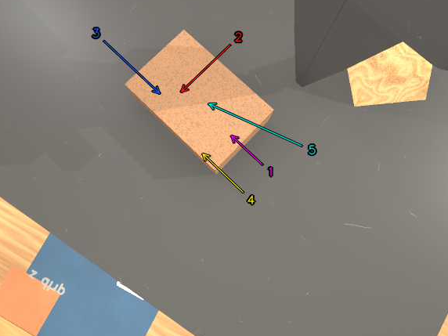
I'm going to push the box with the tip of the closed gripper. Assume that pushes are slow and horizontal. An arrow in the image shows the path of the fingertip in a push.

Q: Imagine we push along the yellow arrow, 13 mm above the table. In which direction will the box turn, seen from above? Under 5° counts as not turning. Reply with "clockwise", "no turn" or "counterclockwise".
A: clockwise
